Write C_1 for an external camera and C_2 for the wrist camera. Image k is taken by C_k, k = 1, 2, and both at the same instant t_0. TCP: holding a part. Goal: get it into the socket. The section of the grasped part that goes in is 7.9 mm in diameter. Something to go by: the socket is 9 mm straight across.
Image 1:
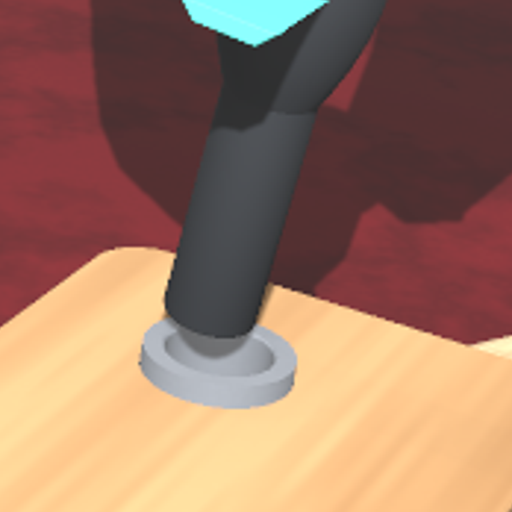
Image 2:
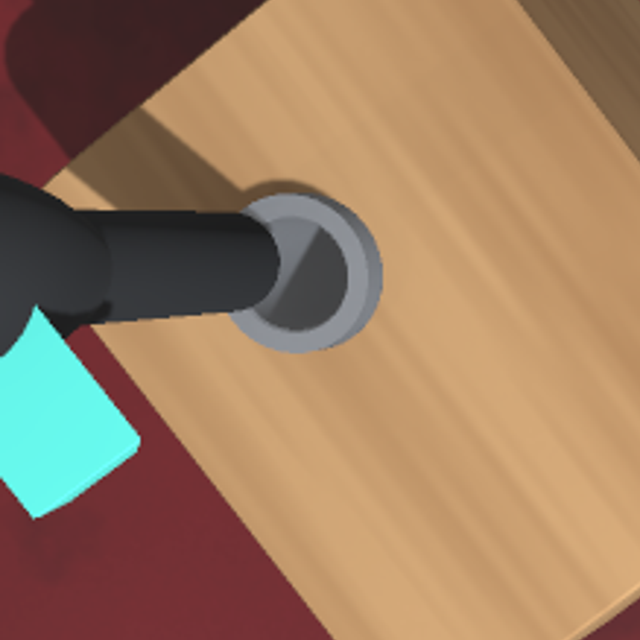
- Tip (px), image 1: (208, 314)
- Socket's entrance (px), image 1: (220, 349)
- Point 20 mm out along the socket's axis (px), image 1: (256, 123)
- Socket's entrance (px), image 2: (291, 274)
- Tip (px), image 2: (231, 261)
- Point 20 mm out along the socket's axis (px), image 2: (103, 301)
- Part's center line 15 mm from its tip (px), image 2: (108, 266)
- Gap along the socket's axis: 1.1 mm
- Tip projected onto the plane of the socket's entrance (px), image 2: (240, 260)
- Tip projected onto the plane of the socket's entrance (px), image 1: (206, 325)

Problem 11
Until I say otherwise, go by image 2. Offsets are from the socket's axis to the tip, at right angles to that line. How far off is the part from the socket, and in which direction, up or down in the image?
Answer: 1.6 mm up

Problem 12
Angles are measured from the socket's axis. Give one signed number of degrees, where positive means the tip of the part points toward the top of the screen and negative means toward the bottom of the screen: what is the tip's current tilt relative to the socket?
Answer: -3

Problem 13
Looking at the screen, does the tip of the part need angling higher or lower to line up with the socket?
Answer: Higher

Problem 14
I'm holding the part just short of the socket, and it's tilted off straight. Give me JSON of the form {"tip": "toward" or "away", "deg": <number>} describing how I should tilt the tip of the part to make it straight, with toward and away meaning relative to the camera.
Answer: {"tip": "toward", "deg": 6}

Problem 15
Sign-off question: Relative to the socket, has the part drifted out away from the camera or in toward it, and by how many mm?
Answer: Out away from the camera, 3.9 mm

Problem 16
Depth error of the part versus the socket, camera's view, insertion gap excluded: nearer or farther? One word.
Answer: farther
